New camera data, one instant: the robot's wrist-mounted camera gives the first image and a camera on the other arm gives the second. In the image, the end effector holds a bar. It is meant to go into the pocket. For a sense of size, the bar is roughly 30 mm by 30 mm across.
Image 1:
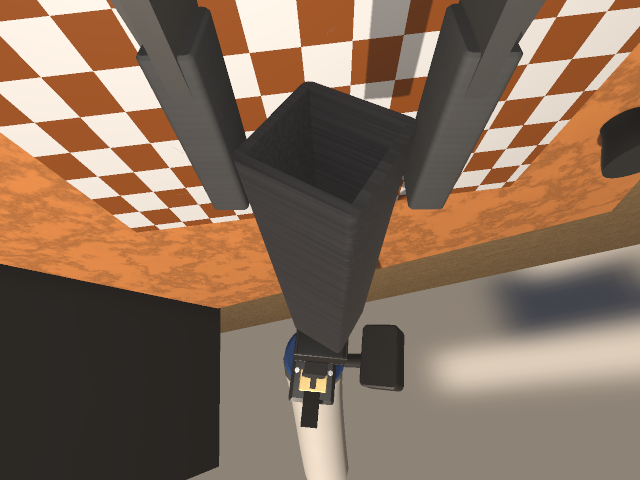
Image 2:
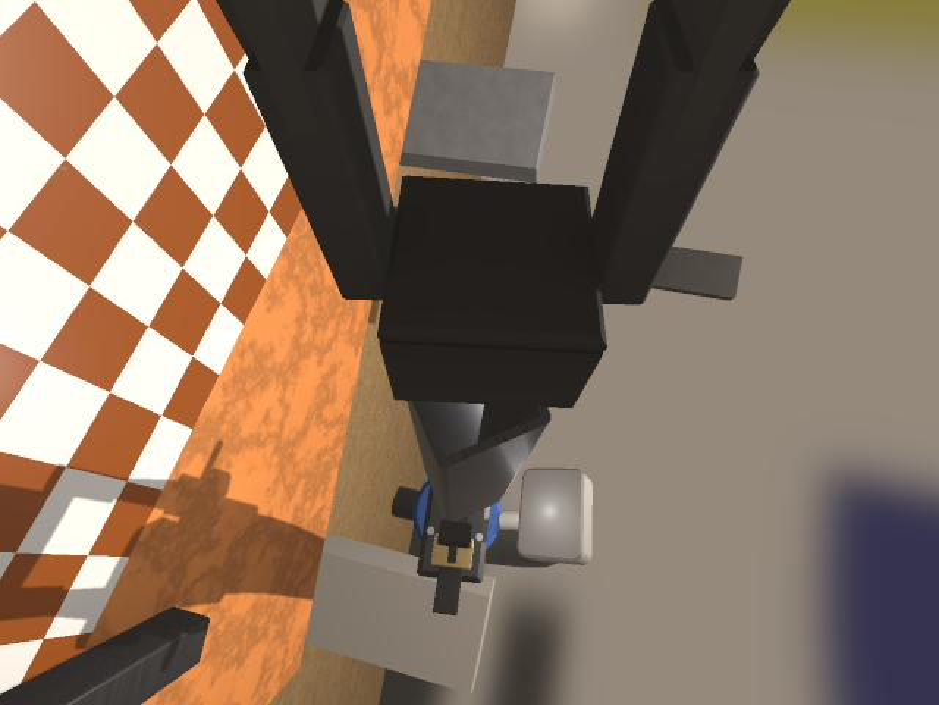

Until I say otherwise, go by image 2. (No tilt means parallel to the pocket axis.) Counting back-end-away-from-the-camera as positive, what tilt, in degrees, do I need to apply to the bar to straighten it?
-4 degrees
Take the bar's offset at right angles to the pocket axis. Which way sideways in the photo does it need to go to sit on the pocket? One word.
right
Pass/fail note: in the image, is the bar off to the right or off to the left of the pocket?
Off to the left
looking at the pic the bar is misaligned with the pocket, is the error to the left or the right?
to the left
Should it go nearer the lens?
No
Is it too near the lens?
Yes
